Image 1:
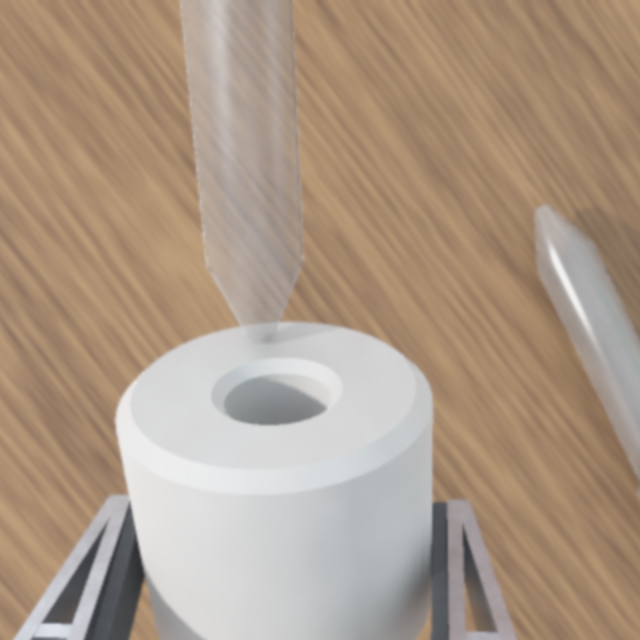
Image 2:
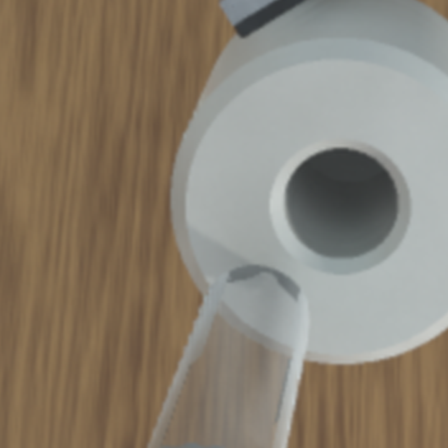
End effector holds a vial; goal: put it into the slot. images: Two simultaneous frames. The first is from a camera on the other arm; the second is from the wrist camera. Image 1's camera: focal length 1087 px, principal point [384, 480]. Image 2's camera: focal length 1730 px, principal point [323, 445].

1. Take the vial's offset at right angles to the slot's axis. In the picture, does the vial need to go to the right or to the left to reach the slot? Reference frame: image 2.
It needs to go to the right.
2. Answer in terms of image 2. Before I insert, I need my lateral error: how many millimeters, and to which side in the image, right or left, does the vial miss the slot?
6.9 mm, left
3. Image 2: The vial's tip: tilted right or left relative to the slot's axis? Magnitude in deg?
right, 1 degree
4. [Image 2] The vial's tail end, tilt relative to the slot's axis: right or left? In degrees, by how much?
left, 1 degree
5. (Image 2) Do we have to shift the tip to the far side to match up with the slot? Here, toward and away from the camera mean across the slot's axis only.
no
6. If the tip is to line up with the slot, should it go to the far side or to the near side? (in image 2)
near side
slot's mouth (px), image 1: [276, 390]
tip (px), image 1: [260, 338]
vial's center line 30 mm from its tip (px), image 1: [243, 102]
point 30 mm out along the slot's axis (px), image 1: [254, 142]
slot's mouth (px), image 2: [340, 207]
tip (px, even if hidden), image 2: [264, 285]
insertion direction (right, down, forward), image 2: [0.05, -0.43, 0.90]
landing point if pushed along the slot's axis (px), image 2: [265, 283]
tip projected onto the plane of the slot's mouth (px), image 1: [261, 342]
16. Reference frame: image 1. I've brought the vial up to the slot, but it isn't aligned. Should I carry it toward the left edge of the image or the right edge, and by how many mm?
The right edge, 1.4 mm
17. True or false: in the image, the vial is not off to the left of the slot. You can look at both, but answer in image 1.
False
